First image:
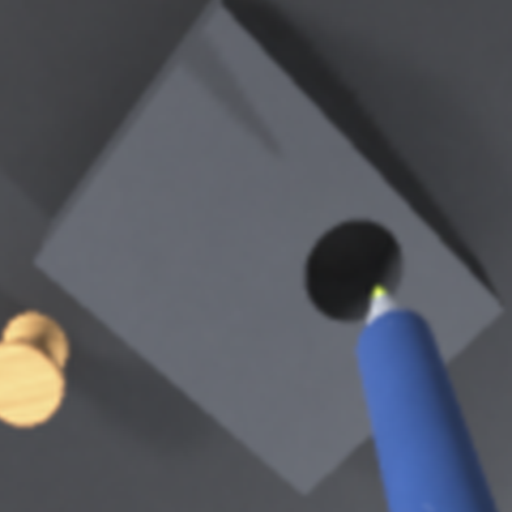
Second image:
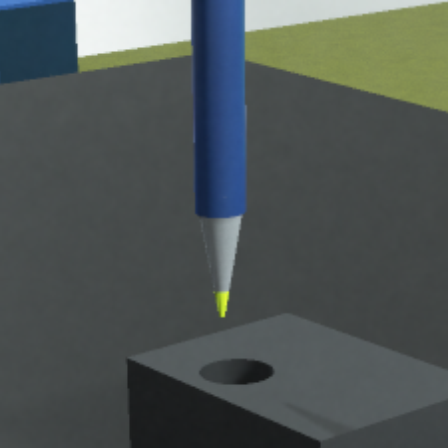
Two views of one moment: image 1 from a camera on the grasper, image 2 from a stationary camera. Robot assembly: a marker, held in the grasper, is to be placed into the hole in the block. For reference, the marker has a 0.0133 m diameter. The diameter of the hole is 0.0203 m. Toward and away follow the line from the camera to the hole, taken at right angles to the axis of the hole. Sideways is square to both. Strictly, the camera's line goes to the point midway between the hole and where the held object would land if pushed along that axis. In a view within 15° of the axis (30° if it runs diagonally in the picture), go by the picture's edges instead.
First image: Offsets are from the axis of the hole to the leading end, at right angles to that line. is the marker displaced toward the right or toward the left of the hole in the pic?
toward the right
